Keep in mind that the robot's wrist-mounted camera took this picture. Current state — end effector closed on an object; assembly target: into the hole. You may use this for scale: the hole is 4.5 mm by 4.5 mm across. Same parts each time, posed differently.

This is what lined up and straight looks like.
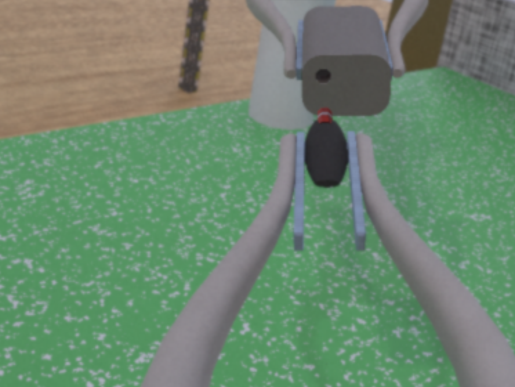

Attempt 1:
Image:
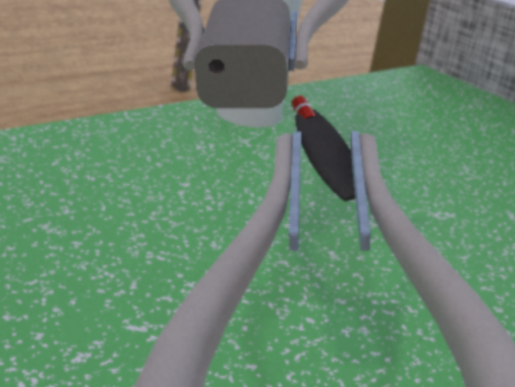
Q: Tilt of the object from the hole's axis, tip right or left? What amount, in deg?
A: Left, 27 deg
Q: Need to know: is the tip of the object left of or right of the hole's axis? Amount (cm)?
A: Right, 2.3 cm
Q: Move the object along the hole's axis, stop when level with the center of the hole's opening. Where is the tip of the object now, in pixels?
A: [298, 68]
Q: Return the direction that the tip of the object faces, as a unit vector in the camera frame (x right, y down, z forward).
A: [-0.40, -0.66, 0.63]

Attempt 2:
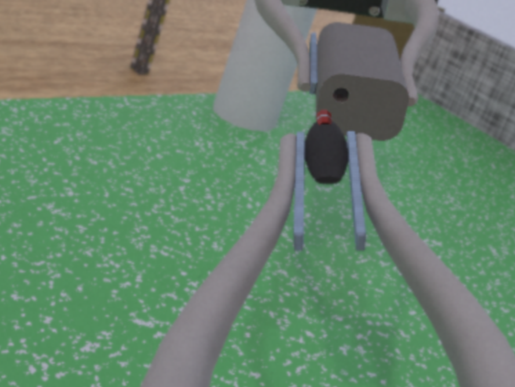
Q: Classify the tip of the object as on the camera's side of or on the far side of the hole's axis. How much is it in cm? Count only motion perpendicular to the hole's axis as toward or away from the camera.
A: Camera's side, 0.4 cm
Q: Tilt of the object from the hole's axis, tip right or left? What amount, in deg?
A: Left, 1 deg
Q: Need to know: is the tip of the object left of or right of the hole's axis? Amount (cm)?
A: Left, 0.5 cm
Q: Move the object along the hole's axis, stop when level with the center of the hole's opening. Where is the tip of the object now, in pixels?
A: [322, 85]
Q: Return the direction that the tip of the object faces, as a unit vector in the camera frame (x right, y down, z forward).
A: [-0.01, -0.40, 0.92]

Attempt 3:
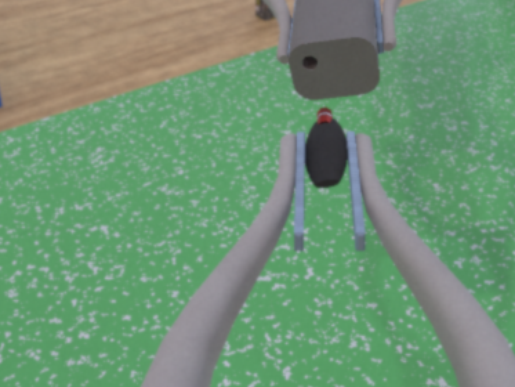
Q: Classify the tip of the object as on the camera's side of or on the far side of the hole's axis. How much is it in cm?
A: Camera's side, 0.1 cm
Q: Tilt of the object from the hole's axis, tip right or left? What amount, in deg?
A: Left, 2 deg
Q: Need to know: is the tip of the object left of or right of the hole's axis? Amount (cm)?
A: Right, 0.5 cm
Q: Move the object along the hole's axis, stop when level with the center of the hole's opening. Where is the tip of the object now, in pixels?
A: [327, 60]
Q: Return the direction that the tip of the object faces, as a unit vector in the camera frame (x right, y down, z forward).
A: [0.00, -0.45, 0.89]

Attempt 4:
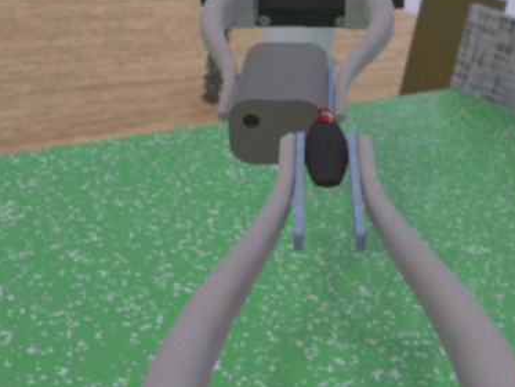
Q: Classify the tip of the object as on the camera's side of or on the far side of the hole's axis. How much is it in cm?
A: Camera's side, 0.7 cm
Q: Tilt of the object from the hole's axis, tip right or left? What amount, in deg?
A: Left, 3 deg
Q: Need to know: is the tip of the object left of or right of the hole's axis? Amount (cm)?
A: Right, 1.9 cm
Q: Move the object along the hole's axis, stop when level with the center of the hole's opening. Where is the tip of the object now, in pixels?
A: [324, 110]
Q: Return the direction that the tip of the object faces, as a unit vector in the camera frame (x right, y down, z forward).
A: [0.00, -0.45, 0.89]

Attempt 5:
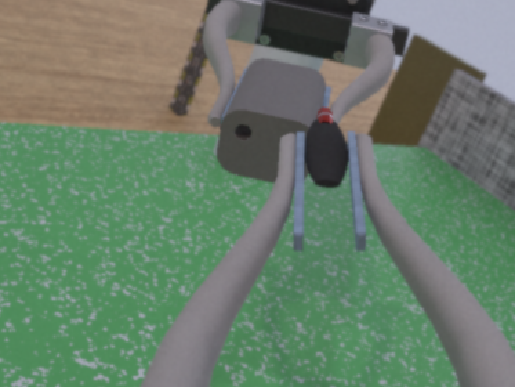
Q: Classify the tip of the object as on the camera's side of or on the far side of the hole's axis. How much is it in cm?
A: Camera's side, 1.3 cm
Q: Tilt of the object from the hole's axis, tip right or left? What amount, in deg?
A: Left, 6 deg
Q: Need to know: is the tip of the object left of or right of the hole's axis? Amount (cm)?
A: Right, 2.0 cm
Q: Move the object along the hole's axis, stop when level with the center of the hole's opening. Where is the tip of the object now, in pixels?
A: [324, 113]
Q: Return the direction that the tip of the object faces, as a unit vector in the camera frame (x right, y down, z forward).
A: [0.00, -0.45, 0.89]

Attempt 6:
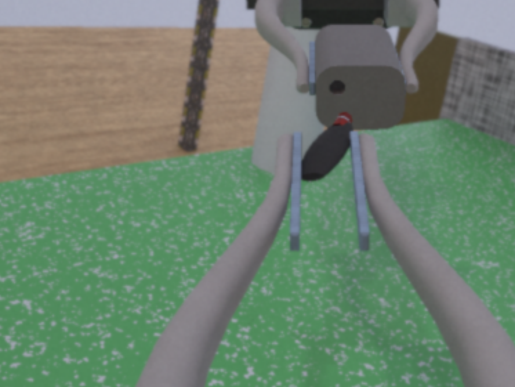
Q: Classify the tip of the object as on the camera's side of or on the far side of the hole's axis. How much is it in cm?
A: Far side, 0.1 cm
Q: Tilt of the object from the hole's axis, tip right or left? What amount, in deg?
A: Right, 15 deg
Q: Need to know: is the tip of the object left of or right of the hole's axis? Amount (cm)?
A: Right, 0.1 cm
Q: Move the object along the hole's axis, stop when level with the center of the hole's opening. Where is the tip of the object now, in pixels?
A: [342, 89]
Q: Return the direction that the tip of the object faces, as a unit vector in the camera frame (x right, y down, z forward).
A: [0.27, -0.36, 0.89]

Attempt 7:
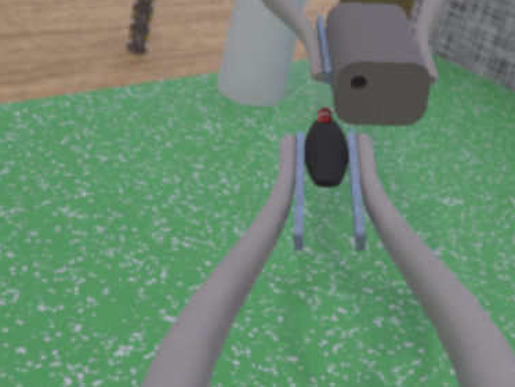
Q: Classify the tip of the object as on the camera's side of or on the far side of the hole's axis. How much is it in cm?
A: Far side, 0.2 cm
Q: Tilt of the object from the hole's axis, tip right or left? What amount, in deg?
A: Right, 2 deg
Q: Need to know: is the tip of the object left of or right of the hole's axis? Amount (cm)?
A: Left, 1.1 cm
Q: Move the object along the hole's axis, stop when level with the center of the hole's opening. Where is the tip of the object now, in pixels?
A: [322, 96]
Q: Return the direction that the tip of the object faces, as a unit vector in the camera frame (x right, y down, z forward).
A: [0.00, -0.45, 0.89]
